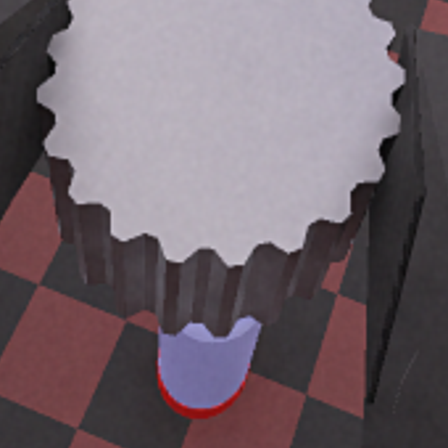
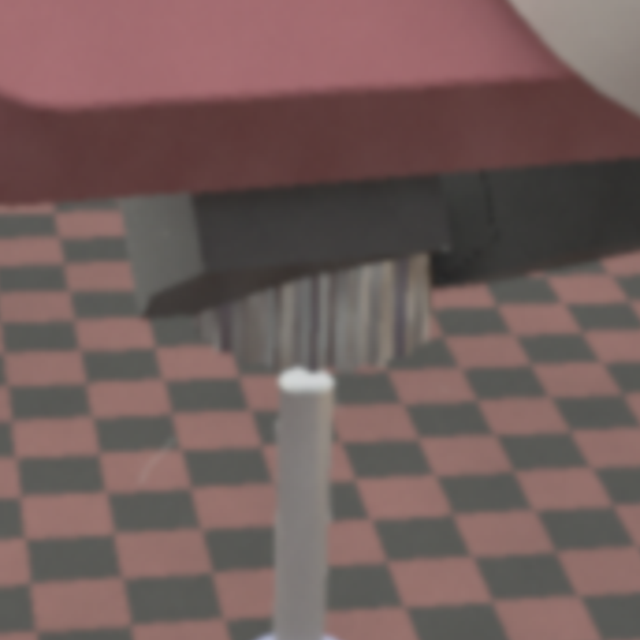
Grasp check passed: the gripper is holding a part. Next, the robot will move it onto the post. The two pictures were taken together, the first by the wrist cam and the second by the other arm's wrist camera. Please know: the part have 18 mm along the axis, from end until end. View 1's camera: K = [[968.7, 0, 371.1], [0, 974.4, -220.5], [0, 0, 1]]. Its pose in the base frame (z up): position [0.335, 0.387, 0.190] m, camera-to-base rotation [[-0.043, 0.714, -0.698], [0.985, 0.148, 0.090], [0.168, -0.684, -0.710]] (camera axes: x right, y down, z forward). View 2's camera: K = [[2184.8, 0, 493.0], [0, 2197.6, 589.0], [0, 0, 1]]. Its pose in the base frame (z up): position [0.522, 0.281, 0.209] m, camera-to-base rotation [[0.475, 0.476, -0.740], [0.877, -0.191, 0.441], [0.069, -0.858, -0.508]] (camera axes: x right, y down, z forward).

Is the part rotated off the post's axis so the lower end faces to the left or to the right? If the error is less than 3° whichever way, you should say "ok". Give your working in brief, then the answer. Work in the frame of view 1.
Lower end at (215, 164)
10 mm back along its center line: (222, 117)
If it were straight, that would be at (222, 117)
The difference has a component of 0.0 px to the left
At about 11.67 px/mm, that's 0.0 / 11.67 = 0.0 mm
Its upper end leans asin(0.0 / 10) = 0° that way
Answer: ok
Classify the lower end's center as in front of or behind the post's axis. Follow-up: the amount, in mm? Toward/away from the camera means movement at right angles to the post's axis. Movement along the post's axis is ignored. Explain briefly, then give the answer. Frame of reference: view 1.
View 1: lower end at (215, 164), post at (239, 151)
View 2: lower end at (311, 322), post at (306, 378)
Let g be the gap along the axis, d the offset away from view 1's camera, and s the offset to the right in view 1
s ≈ -2.1 mm
In view 1 it looks -1.4 mm out along the axis: 0.39 g + 0.92 d + 0.02 s = -1.4
In view 2 it looks 6.7 mm out along the axis: 0.9 g + 0.39 d + 0.18 s = 6.7
Solving: g = 10.4 mm, d = -5.9 mm
Answer: 5.9 mm in front
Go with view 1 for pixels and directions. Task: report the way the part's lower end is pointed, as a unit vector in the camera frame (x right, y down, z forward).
[-0.17, 0.68, 0.71]
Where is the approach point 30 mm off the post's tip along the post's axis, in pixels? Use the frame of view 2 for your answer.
(312, 151)
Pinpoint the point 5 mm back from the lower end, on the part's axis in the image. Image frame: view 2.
(313, 284)
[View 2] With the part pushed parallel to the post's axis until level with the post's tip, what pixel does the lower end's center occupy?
(309, 399)
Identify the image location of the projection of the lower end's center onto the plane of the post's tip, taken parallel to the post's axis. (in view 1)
(210, 206)
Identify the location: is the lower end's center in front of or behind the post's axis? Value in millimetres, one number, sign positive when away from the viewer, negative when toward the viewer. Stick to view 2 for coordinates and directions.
-6.2
